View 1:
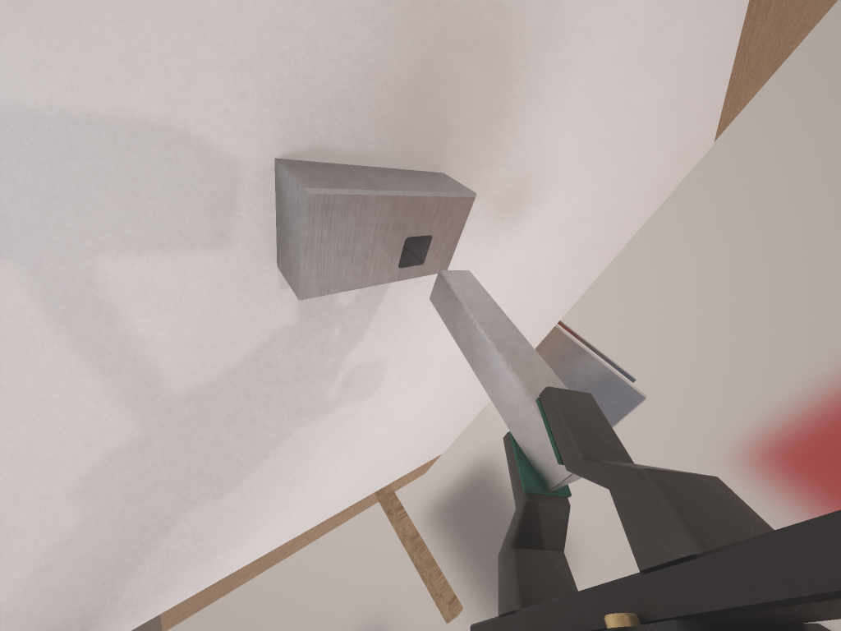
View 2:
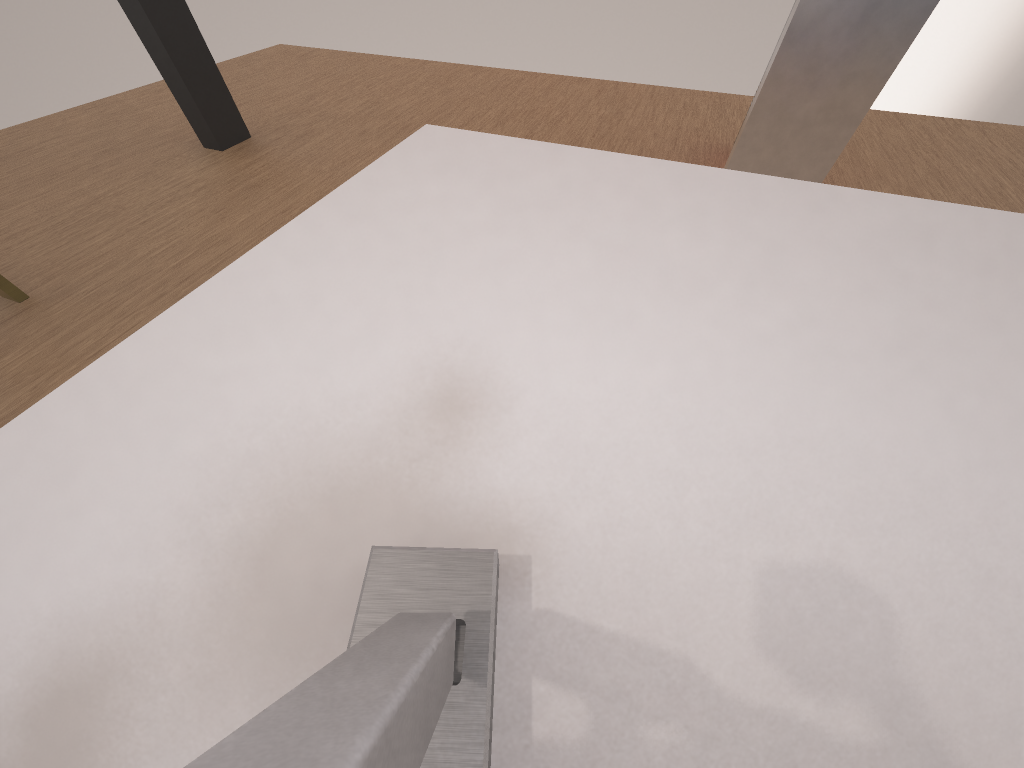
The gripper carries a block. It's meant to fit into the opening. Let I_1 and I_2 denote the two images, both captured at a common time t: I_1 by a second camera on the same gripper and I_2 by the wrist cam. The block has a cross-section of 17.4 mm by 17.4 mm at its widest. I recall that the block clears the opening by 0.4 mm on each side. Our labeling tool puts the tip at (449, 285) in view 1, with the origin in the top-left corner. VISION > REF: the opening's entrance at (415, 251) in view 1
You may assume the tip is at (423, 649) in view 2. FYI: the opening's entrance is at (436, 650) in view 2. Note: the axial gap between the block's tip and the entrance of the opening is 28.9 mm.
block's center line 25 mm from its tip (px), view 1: (474, 321)
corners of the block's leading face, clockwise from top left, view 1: (438, 269), (471, 269), (459, 298), (428, 300)
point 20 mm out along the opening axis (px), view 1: (439, 273)
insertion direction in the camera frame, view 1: [-0.59, -0.63, 0.51]
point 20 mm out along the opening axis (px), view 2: (426, 647)
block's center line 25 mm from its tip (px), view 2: (396, 684)
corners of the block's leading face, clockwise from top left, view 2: (395, 612), (456, 612), (453, 688), (387, 688)
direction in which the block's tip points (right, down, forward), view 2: [0.00, 0.37, 0.93]
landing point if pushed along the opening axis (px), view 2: (438, 652)
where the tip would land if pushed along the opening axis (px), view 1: (414, 253)

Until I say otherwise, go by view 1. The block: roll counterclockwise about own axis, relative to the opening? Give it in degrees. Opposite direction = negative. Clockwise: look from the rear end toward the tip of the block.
2

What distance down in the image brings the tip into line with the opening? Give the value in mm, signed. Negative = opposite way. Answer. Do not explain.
-1.0

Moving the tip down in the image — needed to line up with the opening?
no

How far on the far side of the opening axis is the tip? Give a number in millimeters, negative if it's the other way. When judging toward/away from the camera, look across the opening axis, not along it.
0.0

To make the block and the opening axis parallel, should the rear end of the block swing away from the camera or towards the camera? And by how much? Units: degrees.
13° away

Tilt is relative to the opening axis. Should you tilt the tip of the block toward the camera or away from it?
toward

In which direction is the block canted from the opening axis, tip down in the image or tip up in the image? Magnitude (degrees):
9° up

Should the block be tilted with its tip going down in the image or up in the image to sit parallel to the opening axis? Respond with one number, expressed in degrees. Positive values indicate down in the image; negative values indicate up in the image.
9
